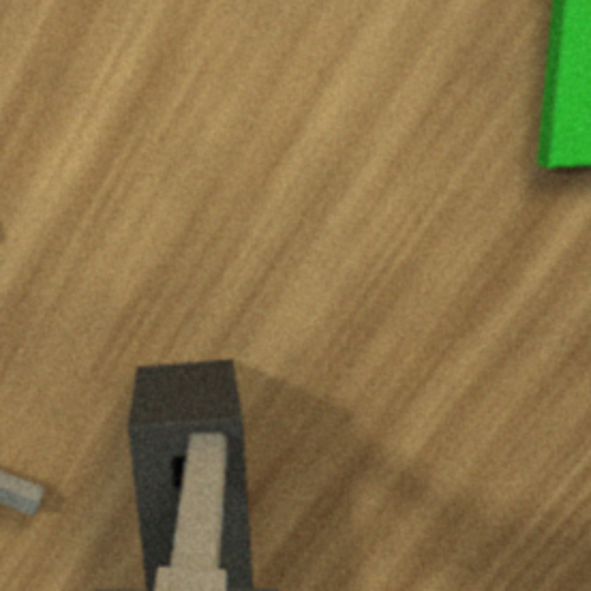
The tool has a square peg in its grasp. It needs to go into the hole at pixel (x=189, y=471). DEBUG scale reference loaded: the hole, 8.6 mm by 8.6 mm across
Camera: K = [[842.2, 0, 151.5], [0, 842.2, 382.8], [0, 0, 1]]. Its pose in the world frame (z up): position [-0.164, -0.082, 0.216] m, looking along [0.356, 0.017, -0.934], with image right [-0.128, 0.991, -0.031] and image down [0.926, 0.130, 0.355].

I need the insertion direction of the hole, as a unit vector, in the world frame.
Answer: [0.00, 0.00, -1.00]
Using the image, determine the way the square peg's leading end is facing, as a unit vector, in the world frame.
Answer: [-0.11, 0.07, -0.99]
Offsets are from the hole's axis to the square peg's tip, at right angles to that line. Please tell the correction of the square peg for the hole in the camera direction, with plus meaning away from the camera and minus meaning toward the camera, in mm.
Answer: +6.0 mm
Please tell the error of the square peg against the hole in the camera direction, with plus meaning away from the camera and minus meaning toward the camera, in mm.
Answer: -6.0 mm
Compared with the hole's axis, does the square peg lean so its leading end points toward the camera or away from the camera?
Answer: toward
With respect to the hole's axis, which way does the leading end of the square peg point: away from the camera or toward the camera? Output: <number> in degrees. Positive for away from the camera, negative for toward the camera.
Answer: -6
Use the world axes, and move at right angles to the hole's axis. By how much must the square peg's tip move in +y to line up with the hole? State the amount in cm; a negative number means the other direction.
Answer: -0.32
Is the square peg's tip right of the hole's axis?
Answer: yes
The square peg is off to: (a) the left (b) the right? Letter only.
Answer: b
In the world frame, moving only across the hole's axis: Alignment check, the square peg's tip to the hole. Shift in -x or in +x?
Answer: +x
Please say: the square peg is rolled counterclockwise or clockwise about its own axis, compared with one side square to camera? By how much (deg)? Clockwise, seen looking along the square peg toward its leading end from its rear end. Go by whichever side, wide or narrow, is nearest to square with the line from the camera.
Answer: 5° counterclockwise
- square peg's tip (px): (207, 449)
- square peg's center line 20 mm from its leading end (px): (202, 499)
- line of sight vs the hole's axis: 27°
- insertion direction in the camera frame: [0.03, -0.36, 0.93]
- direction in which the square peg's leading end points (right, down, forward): [0.11, -0.45, 0.89]
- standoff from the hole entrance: 0.09 cm
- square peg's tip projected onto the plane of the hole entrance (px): (207, 447)
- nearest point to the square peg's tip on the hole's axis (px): (189, 473)
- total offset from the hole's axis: 0.74 cm
